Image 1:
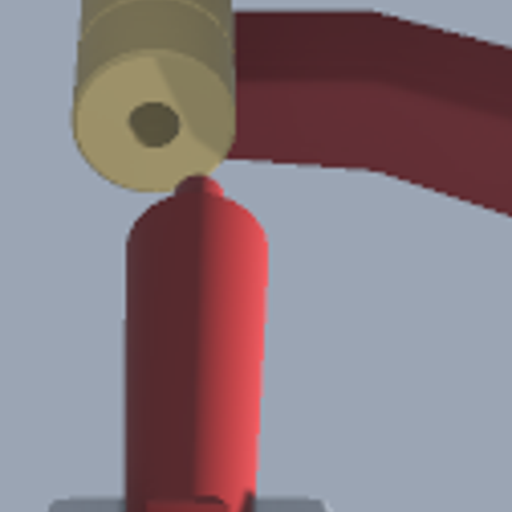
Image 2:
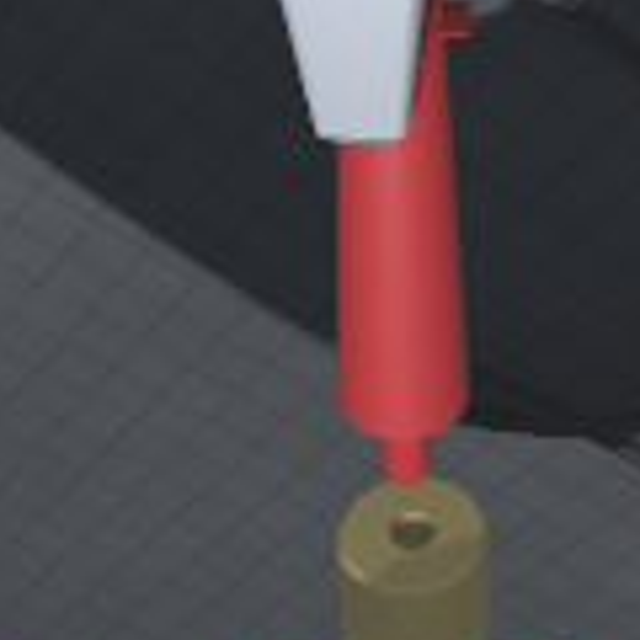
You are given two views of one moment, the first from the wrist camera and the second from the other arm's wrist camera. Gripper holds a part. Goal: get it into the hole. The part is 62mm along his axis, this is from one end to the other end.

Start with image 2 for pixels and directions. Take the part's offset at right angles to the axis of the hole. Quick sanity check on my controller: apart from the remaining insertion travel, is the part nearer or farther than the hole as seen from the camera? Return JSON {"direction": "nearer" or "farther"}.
{"direction": "nearer"}
